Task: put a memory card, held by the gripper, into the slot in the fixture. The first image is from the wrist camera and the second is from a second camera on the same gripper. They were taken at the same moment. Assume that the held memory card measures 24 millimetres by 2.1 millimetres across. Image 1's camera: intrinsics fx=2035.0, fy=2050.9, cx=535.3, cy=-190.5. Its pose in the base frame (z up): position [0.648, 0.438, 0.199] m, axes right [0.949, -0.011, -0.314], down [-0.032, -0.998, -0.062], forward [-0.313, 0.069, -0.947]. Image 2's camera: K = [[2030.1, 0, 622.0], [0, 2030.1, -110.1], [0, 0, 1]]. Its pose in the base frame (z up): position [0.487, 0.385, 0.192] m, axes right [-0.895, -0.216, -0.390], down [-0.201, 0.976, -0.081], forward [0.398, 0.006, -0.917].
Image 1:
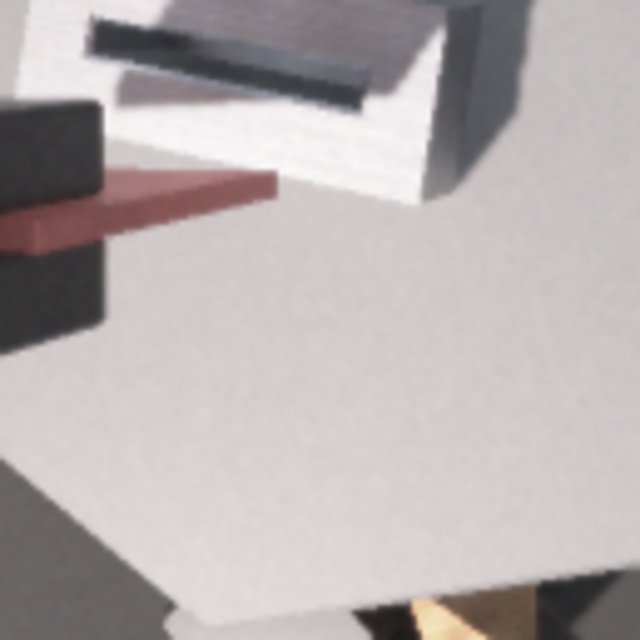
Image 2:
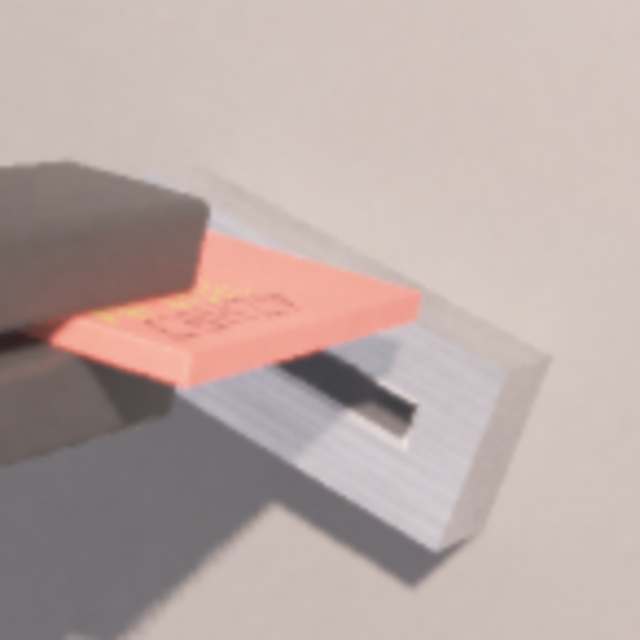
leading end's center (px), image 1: (143, 182)
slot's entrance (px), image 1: (222, 63)
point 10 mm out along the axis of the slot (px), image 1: (163, 70)
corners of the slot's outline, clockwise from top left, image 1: (93, 17), (364, 71), (358, 111), (87, 55)
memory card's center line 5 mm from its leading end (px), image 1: (108, 188)
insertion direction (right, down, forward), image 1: [0.31, 0.06, 0.95]
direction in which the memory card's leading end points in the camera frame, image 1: [0.35, 0.07, 0.93]
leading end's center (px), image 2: (285, 266)
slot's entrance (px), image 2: (285, 353)
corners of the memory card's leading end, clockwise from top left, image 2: (159, 216), (423, 292), (417, 320), (154, 242)
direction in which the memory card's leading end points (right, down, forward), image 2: [0.35, 0.07, 0.93]
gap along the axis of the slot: 8 mm
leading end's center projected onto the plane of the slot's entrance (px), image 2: (337, 258)
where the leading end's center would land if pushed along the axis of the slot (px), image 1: (191, 171)
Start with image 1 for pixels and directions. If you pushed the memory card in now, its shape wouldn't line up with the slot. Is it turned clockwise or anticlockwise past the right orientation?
It's turned anticlockwise past it.
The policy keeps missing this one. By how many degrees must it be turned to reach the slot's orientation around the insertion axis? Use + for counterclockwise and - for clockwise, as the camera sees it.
-11°
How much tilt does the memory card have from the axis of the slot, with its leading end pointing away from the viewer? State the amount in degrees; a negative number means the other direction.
-2
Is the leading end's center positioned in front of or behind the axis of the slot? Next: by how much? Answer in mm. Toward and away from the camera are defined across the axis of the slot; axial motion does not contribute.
behind, 4 mm
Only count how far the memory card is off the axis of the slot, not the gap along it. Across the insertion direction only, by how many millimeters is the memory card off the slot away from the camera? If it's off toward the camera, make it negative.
+4 mm
